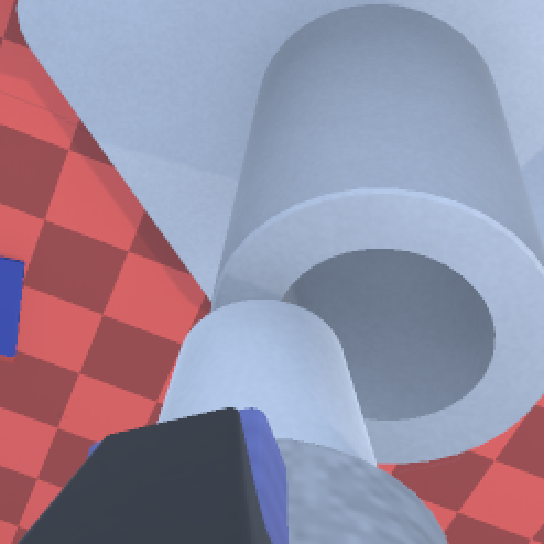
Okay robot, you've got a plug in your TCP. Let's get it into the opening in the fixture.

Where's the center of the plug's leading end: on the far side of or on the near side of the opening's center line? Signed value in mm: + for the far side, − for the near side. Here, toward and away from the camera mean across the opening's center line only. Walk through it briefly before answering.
Tip at (261, 366), opening at (382, 338)
Gap along the axis ≈ 1.0 mm
Pushed straight in, it lands at (262, 359)
Its miss has a component of 31.3 px to the far side
Scale that way ≈ 7.46 px/mm
Offset = 31.3 / 7.46 = 4.2 mm
Final answer: 4.2
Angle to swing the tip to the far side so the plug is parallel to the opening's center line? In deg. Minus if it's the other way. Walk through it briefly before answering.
Tip at (261, 366)
10 mm back along its center line: (261, 445)
If it were straight, that would be at (250, 446)
The difference has a component of 1.6 px to the near side
At about 7.79 px/mm, that's 1.6 / 7.79 = 0.2 mm
Its rear end leans asin(0.2 / 10) = 1° that way, so its tip points to the far side
Final answer: -1
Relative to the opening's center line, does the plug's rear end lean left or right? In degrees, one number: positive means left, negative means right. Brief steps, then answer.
Tip at (261, 366)
10 mm back along its center line: (261, 445)
If it were straight, that would be at (250, 446)
The difference has a component of 10.5 px right
At about 10.65 px/mm, that's 10.5 / 10.65 = 1.0 mm
Its rear end leans asin(1.0 / 10) = 6° that way, so its tip points left
Final answer: -6
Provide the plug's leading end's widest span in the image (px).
165 px
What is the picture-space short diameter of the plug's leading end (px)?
129 px
